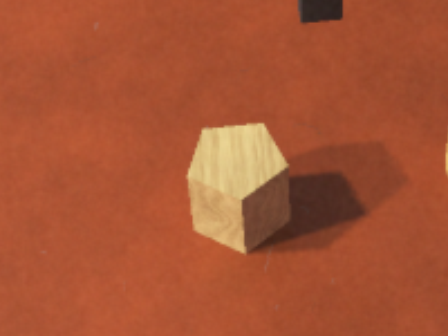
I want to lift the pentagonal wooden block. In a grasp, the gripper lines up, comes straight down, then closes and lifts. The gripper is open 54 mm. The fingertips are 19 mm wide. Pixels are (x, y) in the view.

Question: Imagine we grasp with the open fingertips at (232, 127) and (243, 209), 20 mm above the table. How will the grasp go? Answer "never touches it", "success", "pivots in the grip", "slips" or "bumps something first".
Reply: bumps something first
